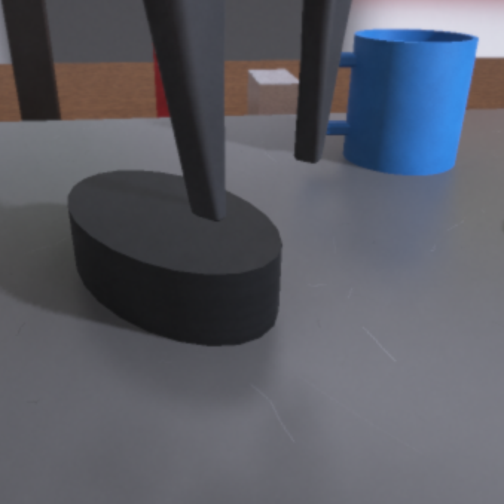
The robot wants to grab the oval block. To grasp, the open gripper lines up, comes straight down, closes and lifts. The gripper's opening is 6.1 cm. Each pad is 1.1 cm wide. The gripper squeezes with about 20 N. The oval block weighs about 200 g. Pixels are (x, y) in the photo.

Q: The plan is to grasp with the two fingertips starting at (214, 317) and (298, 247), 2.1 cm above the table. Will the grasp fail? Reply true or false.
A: true
